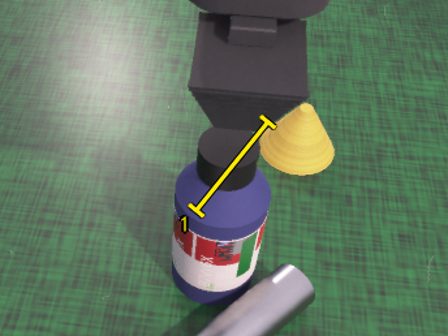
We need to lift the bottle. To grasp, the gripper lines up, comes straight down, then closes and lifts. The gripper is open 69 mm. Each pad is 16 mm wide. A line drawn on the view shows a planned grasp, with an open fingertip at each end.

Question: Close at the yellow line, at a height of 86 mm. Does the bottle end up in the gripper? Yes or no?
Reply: Yes
